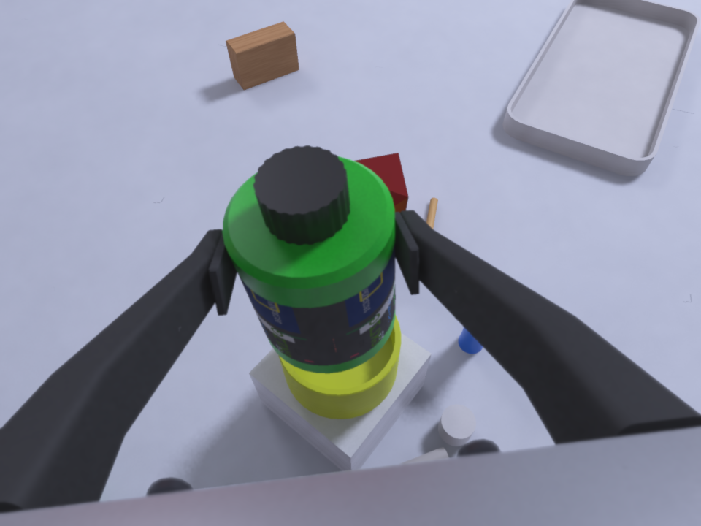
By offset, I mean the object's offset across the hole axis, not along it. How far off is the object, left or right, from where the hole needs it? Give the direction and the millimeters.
2.6 mm left

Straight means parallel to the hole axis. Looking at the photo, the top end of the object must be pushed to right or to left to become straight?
right

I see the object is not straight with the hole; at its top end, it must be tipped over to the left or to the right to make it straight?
It must be tipped to the right.

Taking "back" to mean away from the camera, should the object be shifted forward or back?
back

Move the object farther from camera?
Yes
